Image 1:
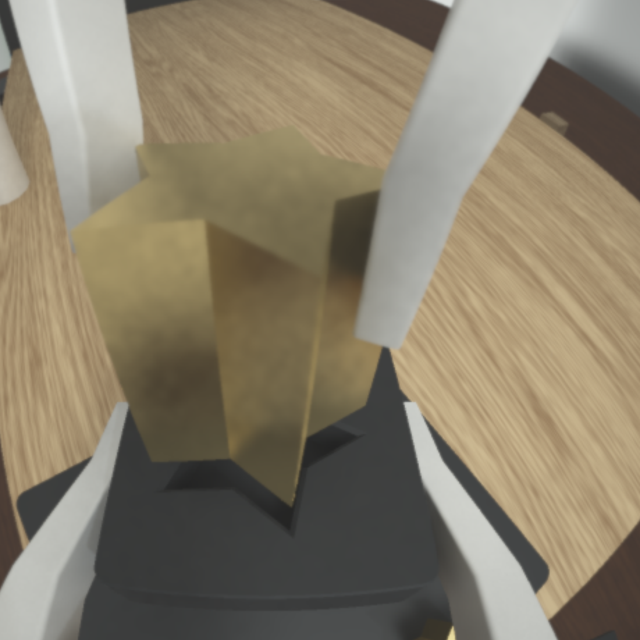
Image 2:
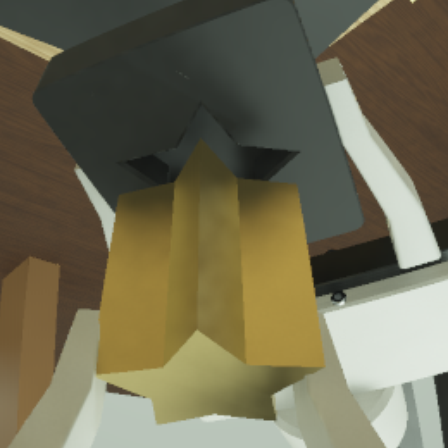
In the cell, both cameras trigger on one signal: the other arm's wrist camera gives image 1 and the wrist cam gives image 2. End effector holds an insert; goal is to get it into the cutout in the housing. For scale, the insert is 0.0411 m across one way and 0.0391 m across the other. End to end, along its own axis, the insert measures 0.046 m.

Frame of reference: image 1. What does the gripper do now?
It's lined up and straight, so guide it straight in.
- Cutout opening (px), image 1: (254, 435)
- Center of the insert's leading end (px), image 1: (252, 406)
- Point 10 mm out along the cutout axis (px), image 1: (253, 408)
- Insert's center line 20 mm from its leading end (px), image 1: (250, 331)
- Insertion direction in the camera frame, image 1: [0.00, 0.76, 0.65]
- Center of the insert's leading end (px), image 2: (209, 209)
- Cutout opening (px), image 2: (209, 179)
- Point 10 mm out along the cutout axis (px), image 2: (209, 207)
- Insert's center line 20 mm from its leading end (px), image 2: (209, 277)
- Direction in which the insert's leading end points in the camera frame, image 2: [0.00, -0.68, 0.73]
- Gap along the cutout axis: 10.6 mm
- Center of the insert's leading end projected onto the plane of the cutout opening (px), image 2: (209, 179)
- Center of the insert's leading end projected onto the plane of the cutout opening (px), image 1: (254, 436)
